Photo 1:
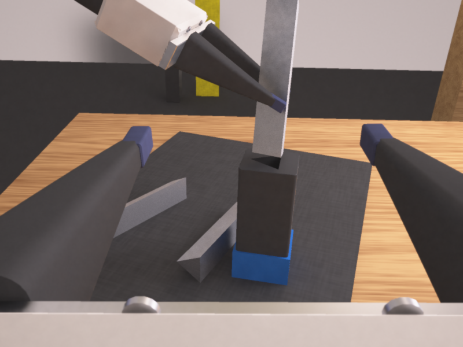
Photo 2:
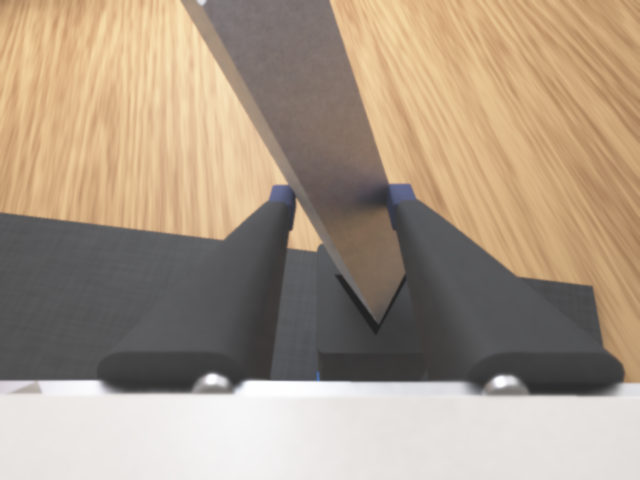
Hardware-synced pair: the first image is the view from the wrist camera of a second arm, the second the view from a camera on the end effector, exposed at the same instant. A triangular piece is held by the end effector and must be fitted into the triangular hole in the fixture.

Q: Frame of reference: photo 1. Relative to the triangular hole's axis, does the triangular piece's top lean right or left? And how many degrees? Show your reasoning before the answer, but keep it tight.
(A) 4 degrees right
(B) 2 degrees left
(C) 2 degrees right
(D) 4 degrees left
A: Tip at (271, 154)
50 mm back along its center line: (278, 91)
If it were straight, that would be at (276, 94)
The difference has a component of 1.8 px right
At about 1.3 px/mm, that's 1.8 / 1.3 = 1.4 mm
Its top leans asin(1.4 / 50) = 2° that way, so its tip points left
=> C
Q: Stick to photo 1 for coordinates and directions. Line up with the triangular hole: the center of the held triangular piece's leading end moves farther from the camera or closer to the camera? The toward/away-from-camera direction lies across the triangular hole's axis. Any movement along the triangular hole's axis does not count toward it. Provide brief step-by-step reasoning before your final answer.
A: Photo 1: tip at (271, 154), triangular hole at (270, 160)
Photo 2: tip at (376, 282), triangular hole at (373, 293)
Let g be the gap along the axis, d the offset away from photo 1's camera, and s the offset to the right in photo 1
s ≈ 1.1 mm
In photo 1 it looks 5.4 mm out along the axis: 0.9 g + 0.43 d = 5.4
In photo 2 it looks 0.4 mm across the axis (right is positive): -0.96 d - 0.26 s = 0.4
Solving: g = 6.3 mm, d = -0.7 mm
=> Farther
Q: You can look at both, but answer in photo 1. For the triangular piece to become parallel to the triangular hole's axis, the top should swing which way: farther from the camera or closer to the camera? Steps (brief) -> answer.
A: If it were straight, the triangular piece would be seen about 66° from end-on
It's seen about 83° from end-on
Its top leans 83 - 66 = 17° farther from the camera, so its tip points closer to the camera
=> Closer
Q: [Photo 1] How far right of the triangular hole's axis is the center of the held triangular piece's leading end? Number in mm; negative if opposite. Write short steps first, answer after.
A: Tip at (271, 154), triangular hole at (270, 160)
Gap along the axis ≈ 6.4 mm
Pushed straight in, it lands at (271, 161)
Its miss has a component of 1.3 px right
Scale that way ≈ 1.23 px/mm
Offset = 1.3 / 1.23 = 1.1 mm
=> +1.1
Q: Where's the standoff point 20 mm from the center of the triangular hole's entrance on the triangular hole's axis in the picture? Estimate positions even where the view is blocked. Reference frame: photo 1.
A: (271, 138)
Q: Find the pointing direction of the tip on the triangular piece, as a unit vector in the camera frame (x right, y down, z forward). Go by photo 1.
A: [-0.08, 0.98, 0.18]
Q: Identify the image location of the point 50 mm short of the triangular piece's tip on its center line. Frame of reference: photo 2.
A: (335, 198)
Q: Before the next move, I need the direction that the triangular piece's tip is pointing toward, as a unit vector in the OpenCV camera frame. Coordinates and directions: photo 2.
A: [0.33, 0.54, 0.78]
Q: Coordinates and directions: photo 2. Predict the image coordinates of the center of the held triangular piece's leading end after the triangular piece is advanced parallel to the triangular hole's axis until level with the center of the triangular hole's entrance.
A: (374, 291)
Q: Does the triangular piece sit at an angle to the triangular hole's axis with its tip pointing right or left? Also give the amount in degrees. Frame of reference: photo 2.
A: Right, 17 degrees
